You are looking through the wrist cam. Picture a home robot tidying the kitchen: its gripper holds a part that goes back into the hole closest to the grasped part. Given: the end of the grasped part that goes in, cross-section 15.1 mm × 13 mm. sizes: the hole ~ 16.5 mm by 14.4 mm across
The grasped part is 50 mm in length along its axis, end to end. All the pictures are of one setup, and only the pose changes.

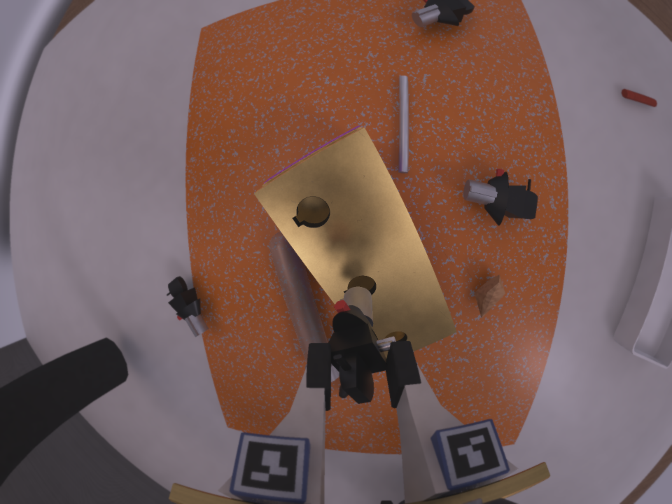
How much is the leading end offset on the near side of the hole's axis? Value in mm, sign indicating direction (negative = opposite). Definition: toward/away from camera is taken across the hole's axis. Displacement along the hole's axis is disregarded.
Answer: 4
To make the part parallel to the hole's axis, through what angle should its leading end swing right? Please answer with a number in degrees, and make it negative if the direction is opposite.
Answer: -5

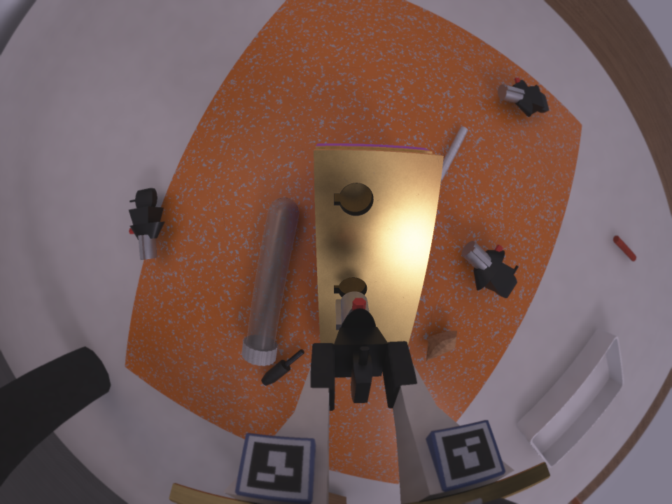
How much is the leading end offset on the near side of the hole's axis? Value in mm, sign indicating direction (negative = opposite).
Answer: 0
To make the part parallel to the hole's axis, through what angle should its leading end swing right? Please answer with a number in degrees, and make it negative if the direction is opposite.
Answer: 0

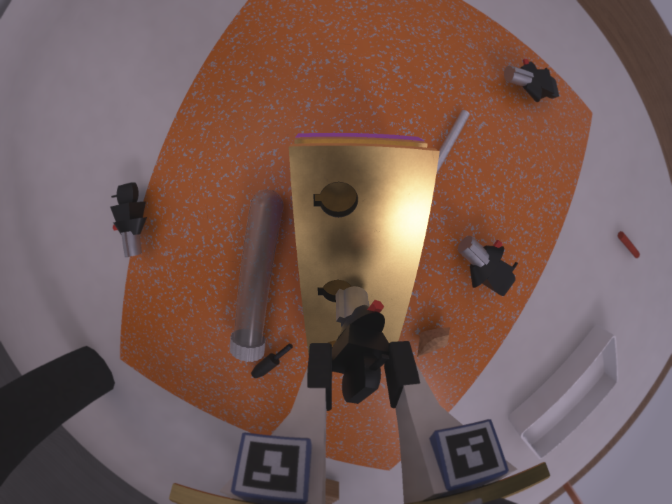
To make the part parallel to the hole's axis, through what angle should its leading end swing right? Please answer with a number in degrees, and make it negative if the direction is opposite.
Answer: 0

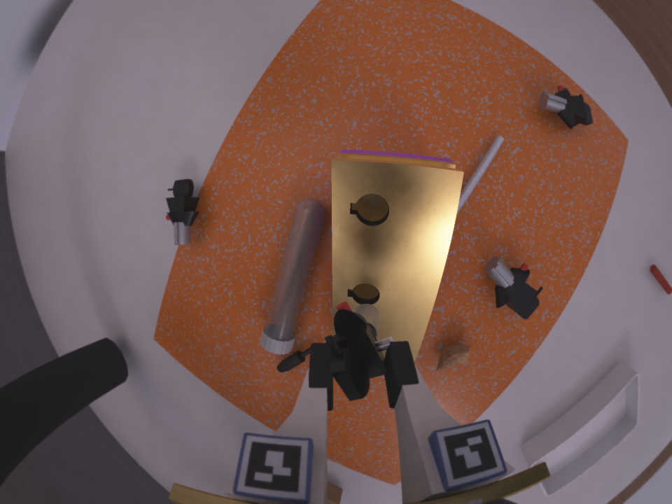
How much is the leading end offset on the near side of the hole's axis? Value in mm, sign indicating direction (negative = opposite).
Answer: -2
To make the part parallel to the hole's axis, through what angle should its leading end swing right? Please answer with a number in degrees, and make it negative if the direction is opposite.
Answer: -3

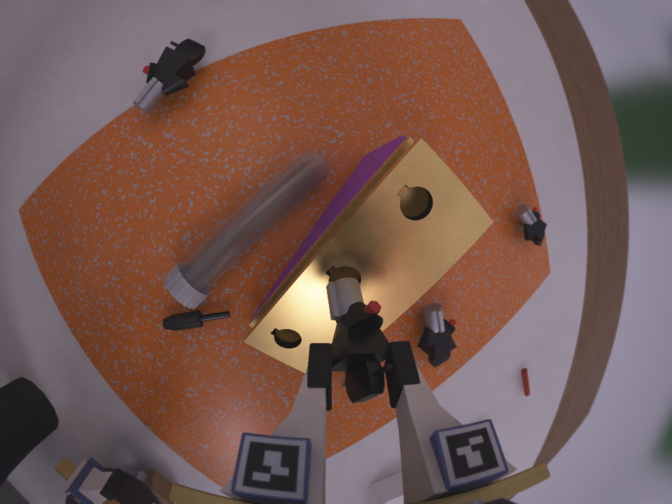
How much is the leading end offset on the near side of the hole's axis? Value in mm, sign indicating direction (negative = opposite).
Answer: 0
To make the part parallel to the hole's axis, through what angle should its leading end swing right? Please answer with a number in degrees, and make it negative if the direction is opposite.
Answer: 2

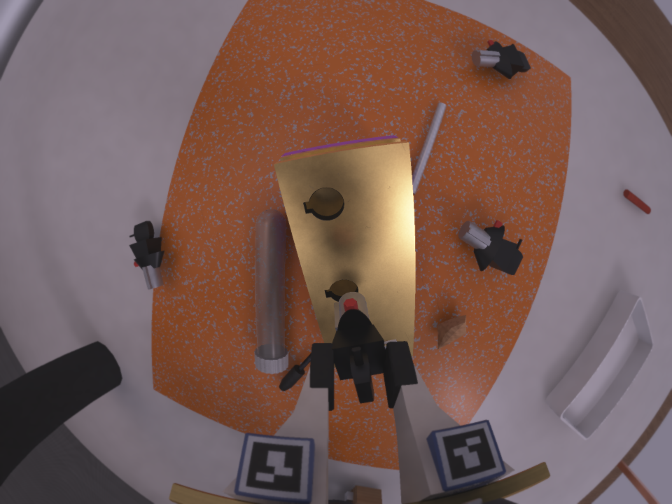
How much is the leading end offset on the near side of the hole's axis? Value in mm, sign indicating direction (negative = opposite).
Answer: 0
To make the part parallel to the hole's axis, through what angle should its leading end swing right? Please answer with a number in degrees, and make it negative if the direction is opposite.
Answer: 2
